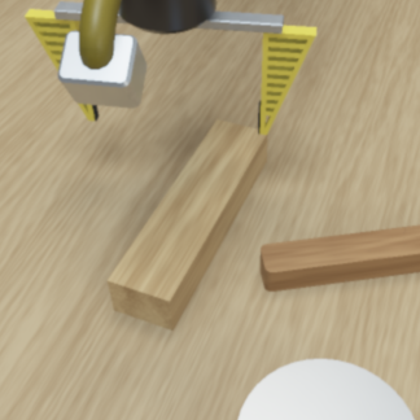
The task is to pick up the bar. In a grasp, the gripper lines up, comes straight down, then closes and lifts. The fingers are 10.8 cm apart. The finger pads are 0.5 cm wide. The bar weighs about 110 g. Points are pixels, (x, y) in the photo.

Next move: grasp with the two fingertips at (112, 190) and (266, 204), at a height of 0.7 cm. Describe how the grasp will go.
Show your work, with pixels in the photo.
Way in: clear.
The fingers overlap it by 2.1 cm from their tips.
Width at the pads: 3.9 cm
Once gripped, the pads press on it about 5° from head-on.
Weight: about 110 g
Center of mass: (197, 213), 2.1 cm horizontally from the middle of where it's gripped
The pads can hold that.
Answer: It's held firmly, and lifts cleanly.
